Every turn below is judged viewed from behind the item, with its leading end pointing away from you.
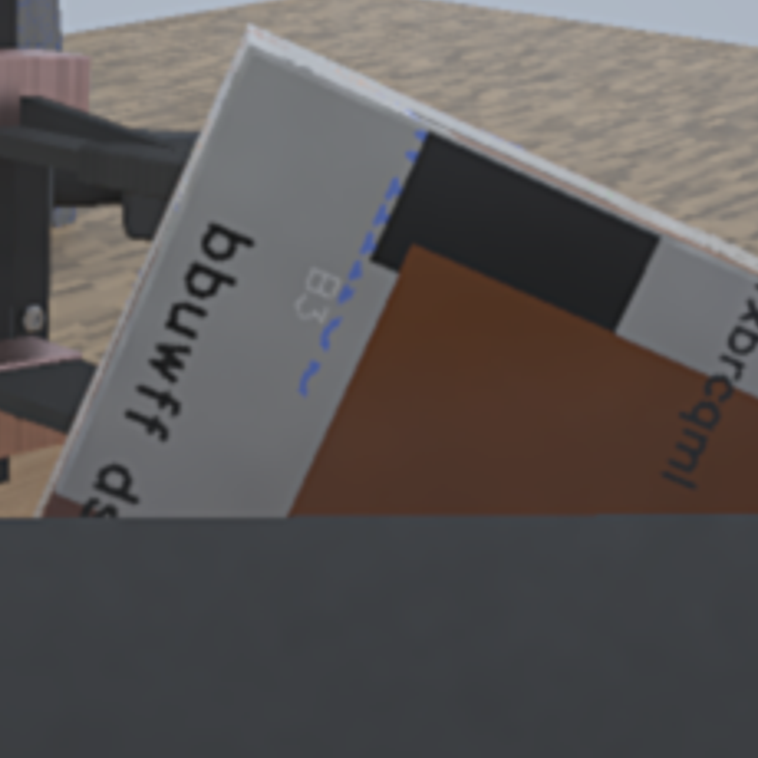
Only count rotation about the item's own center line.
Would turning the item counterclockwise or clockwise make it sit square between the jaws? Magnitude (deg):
Counterclockwise, 26 degrees
